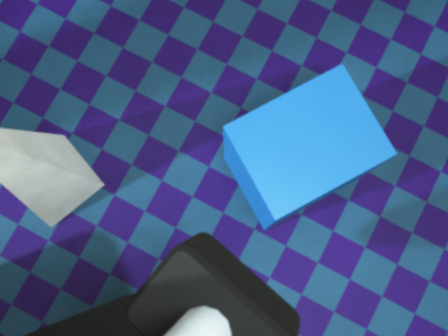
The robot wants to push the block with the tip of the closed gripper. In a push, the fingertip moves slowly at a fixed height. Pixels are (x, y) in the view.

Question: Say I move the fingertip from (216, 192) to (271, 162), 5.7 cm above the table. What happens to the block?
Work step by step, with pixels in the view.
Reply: In the view, it goes mostly right.
The center of mass is at (298, 156). Projected to the push's height, it's at (303, 149).
The push's line passes through the center of mass.
Pushing right, through the center of mass, slides it with almost no turn.
Answer: It slides along with almost no turn.
